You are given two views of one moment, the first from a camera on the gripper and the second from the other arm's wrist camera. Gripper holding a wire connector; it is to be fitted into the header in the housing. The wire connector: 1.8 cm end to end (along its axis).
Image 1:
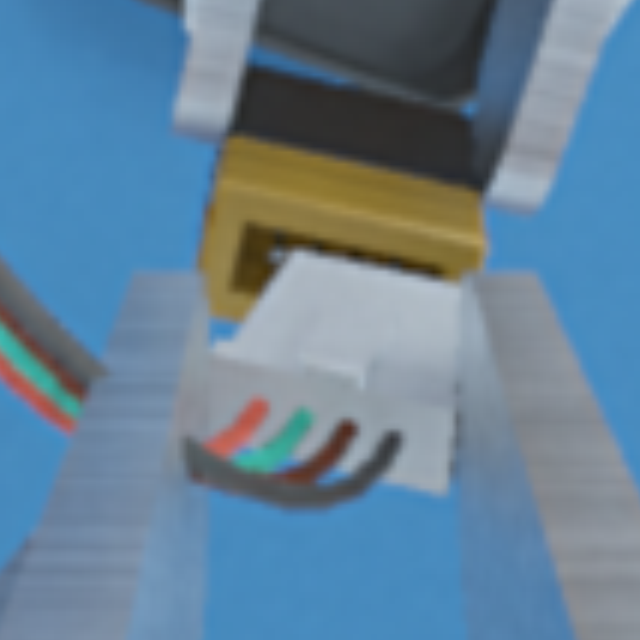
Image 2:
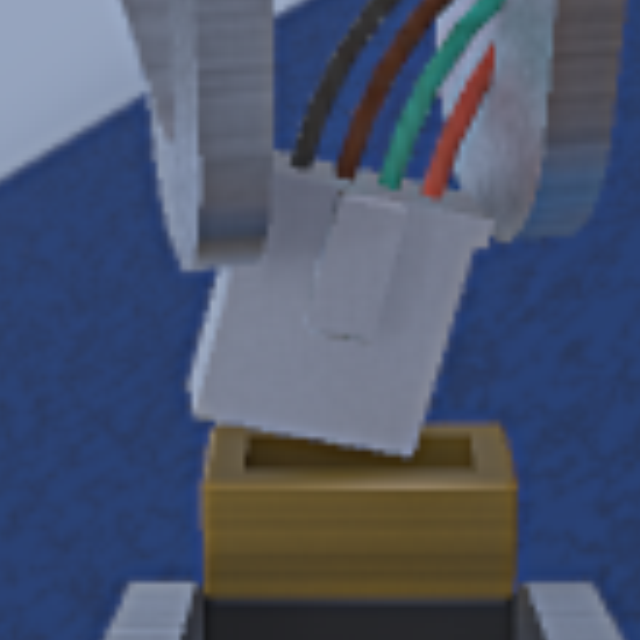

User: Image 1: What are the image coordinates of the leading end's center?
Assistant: [390, 304]

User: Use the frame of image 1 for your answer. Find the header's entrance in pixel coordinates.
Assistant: [336, 278]

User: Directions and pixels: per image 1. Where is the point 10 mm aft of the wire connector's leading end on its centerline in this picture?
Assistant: [355, 368]

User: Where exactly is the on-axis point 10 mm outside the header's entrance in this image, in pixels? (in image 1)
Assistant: [334, 350]

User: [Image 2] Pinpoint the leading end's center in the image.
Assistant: [298, 423]

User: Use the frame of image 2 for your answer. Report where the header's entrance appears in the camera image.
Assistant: [359, 451]

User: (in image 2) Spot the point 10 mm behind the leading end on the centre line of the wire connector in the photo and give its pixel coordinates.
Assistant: [336, 288]

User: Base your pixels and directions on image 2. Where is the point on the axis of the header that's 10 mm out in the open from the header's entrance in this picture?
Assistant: [359, 312]

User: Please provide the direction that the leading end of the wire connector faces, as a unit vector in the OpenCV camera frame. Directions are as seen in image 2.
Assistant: [-0.25, 0.94, 0.25]

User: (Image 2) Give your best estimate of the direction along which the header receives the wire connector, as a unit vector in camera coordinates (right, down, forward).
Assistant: [0.00, 0.97, 0.26]

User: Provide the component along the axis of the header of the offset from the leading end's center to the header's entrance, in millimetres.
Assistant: 2.0

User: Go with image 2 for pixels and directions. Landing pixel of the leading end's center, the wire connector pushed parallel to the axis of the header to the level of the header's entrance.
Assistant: [298, 451]

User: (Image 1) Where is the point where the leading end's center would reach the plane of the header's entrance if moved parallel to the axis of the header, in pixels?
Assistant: [390, 290]

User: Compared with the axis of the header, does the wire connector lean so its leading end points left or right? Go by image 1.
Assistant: Right

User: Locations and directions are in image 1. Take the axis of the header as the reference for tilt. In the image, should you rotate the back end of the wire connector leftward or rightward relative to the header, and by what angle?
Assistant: Rightward, 14°

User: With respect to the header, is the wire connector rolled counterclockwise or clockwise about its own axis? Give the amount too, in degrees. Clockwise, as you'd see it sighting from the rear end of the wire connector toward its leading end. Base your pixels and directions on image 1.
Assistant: 8 degrees counterclockwise

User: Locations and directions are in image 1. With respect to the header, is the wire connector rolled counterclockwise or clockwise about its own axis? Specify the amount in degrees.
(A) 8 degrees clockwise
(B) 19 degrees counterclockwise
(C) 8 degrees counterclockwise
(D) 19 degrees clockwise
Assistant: C

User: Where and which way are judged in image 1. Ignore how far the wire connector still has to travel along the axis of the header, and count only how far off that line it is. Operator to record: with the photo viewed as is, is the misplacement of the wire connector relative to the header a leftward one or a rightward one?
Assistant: Rightward

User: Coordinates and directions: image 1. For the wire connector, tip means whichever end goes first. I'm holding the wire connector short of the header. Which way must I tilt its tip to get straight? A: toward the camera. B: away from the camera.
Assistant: A

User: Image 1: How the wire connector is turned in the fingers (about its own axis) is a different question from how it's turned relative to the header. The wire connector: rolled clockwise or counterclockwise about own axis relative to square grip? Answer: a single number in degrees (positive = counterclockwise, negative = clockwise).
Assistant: -5

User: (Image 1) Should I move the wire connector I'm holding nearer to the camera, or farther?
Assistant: I should move it nearer.

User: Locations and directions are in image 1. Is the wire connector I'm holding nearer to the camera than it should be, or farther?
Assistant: It's farther than it should be.
